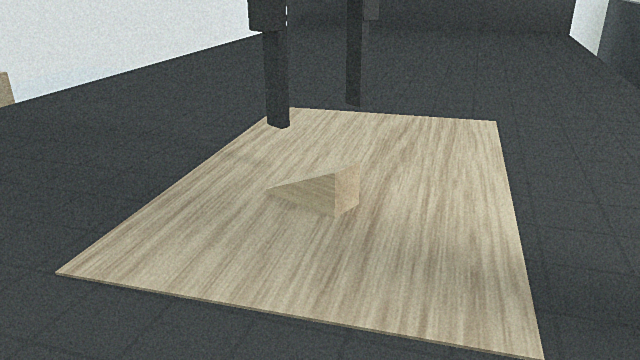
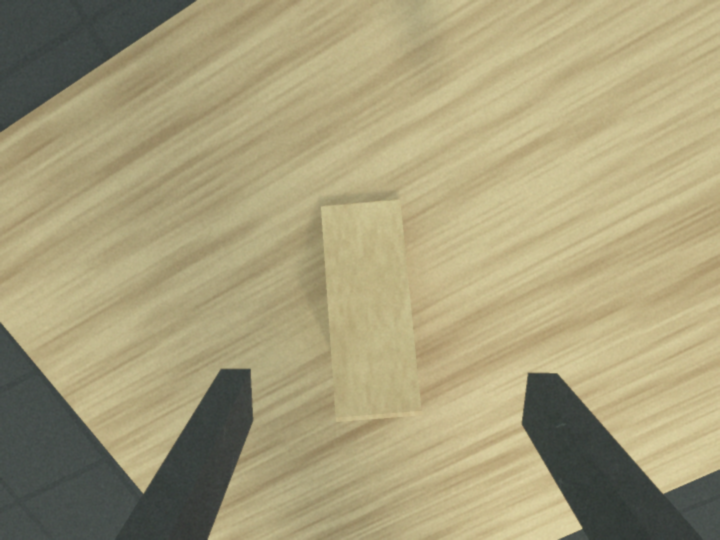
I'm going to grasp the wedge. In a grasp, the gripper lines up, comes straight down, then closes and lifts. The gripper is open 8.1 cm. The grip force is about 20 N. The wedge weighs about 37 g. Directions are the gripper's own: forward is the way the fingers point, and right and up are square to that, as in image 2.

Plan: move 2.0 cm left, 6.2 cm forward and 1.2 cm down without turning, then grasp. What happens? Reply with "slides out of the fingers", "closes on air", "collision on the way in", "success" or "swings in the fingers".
success
